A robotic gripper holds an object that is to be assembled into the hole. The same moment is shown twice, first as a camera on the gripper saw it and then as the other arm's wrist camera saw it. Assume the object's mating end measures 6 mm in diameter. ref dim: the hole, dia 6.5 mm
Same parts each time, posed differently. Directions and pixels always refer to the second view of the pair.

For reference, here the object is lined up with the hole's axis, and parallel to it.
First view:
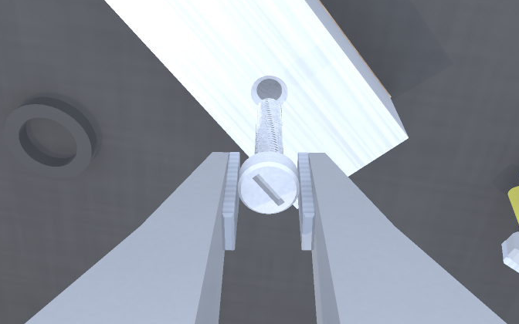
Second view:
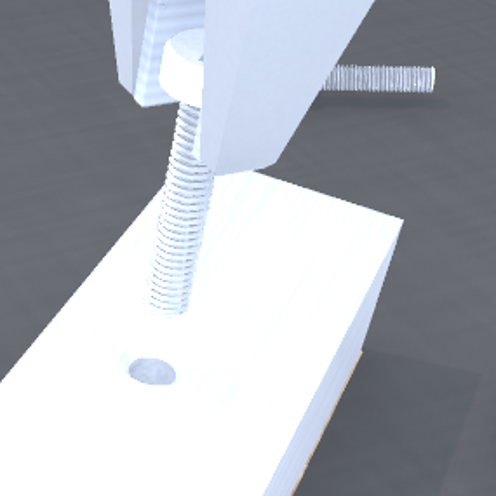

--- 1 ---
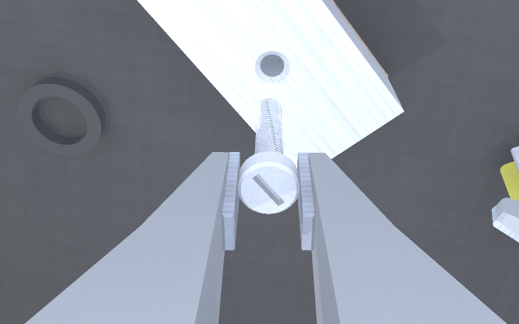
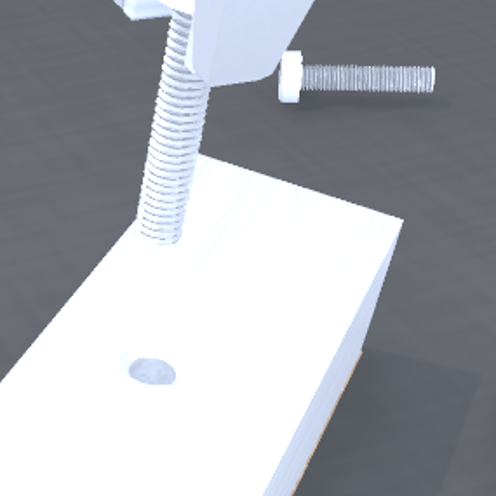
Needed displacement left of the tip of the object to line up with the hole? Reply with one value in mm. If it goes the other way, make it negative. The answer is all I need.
-2.6
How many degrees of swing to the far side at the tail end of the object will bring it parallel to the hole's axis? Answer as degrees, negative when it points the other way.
0
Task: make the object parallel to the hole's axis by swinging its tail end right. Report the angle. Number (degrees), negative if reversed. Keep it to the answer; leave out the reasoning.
0
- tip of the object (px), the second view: (157, 236)
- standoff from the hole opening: 20.2 mm
